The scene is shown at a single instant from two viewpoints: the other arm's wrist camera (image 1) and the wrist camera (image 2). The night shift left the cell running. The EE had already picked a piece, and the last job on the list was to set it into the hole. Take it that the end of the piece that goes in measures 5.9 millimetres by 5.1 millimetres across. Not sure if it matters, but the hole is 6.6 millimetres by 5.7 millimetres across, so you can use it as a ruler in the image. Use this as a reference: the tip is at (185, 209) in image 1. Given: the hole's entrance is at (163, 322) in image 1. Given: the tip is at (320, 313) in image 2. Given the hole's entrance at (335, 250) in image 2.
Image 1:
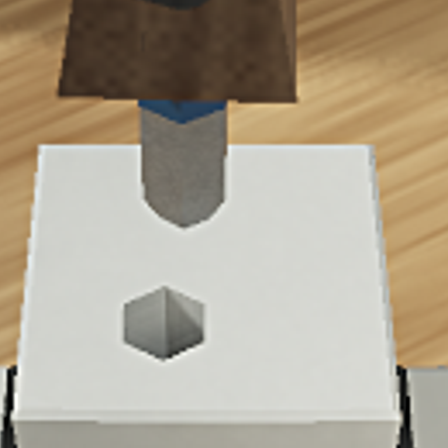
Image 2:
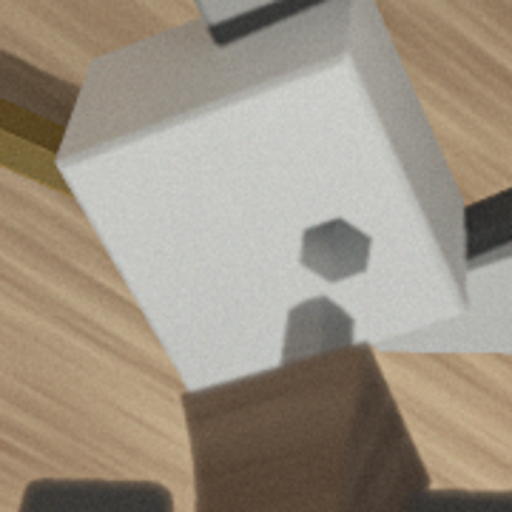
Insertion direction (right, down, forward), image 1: [0.00, 0.71, 0.71]
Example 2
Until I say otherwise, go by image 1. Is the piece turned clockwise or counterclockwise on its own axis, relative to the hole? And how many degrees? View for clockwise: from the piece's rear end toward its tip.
Clockwise, 2 deg
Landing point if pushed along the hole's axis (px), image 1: (187, 322)
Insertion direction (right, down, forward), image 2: [0.02, -0.55, 0.84]
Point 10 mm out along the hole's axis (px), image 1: (160, 227)
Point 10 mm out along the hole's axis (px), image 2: (330, 316)
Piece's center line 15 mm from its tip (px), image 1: (182, 28)
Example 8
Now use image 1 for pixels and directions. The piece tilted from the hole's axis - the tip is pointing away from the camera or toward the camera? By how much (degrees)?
Toward, 1 deg
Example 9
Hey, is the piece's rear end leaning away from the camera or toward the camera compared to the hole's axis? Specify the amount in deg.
Away, 1 deg
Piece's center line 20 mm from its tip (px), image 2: (303, 477)
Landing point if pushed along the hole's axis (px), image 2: (327, 235)
